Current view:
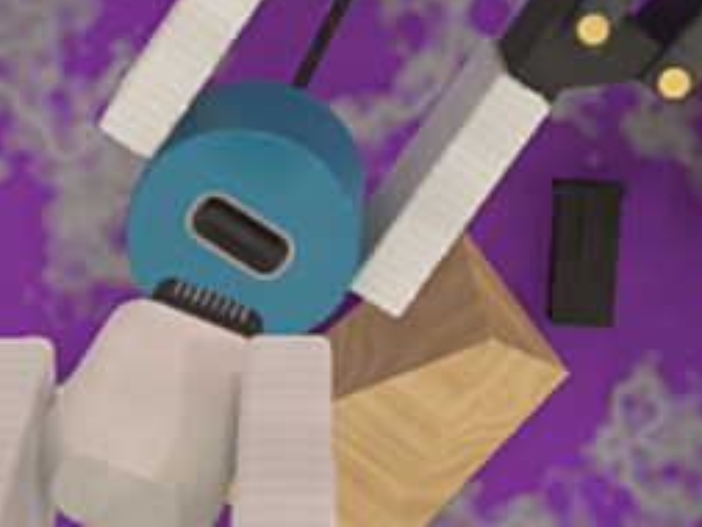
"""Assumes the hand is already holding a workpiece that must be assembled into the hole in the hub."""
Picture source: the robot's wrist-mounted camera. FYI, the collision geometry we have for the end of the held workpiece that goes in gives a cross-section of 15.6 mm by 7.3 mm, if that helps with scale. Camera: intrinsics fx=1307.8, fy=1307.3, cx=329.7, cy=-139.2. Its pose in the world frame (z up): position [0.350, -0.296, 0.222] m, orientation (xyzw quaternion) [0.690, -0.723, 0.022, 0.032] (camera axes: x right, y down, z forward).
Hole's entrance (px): (240, 235)
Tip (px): (207, 315)
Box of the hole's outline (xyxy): [191, 196, 288, 274]
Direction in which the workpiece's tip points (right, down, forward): [0.16, -0.15, 0.98]
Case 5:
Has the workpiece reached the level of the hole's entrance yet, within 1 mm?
No
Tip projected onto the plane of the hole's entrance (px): (232, 223)
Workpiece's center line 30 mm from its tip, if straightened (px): (166, 464)
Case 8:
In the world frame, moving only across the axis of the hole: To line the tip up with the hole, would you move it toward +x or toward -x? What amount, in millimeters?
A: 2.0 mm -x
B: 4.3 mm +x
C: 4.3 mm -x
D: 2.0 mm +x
A
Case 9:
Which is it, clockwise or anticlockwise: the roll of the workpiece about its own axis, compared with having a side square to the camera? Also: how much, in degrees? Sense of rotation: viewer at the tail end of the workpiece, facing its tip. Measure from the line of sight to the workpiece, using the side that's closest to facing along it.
Anticlockwise, 6.9 degrees
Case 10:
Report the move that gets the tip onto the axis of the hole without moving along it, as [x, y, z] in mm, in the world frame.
[-2.0, -1.0, -0.3]
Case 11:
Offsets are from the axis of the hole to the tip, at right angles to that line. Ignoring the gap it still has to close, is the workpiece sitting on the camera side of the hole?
Yes
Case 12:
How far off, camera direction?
1.7 mm too close to the camera.
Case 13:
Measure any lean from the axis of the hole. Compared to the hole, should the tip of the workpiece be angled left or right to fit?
Left.
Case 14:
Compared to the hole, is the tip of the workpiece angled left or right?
Right.
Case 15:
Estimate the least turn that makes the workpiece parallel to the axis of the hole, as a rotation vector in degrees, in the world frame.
[5, -4, 2]
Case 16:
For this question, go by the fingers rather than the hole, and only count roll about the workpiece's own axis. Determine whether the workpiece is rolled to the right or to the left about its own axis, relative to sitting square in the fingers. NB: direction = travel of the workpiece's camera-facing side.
Right
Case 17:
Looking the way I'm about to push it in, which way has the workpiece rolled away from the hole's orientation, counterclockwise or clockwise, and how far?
Counterclockwise, 15.5°.
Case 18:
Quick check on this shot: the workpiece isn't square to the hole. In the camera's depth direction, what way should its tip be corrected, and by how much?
Toward the camera, 2.0°
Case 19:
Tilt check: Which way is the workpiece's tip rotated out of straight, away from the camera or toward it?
The tip is rotated 2.0° away from the camera.
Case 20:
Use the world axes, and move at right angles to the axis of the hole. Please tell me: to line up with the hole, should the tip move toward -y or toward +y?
-y
